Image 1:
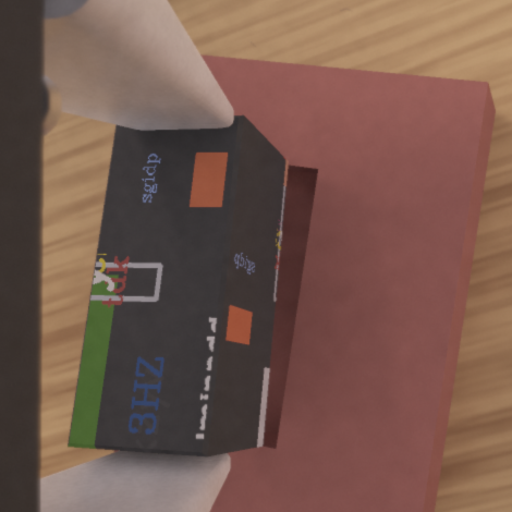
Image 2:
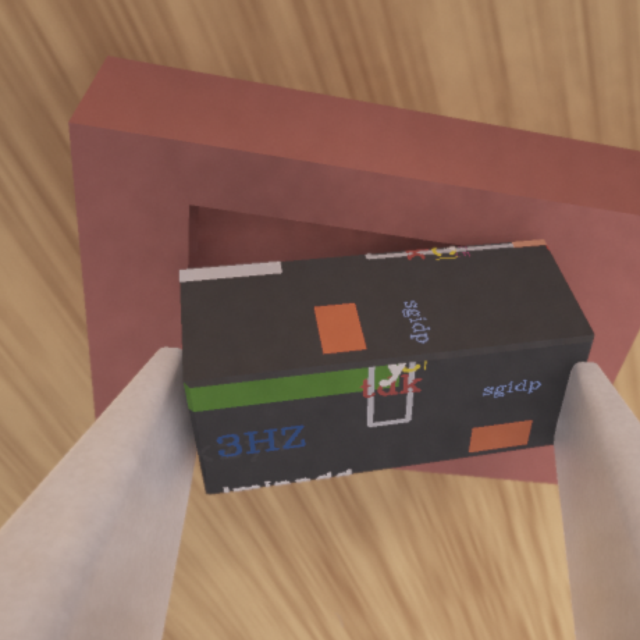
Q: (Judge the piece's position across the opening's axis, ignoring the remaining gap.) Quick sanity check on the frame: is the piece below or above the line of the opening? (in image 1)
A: Above
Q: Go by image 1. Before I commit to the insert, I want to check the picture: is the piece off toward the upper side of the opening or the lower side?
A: It's off toward the upper side in the picture.
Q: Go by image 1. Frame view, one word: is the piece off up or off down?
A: up
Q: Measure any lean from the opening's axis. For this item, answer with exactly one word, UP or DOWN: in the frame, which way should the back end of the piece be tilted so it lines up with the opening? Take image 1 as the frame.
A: DOWN
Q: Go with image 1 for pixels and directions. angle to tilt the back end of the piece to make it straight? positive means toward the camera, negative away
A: -3°
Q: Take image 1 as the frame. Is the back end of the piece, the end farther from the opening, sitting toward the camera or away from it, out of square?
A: Toward the camera
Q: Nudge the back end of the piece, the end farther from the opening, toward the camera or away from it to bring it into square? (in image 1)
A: Away from it
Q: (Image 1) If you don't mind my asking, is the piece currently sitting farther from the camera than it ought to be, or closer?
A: farther
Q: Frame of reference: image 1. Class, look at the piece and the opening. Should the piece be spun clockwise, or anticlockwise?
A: clockwise
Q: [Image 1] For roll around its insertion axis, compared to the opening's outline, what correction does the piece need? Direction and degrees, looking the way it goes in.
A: Clockwise 8°
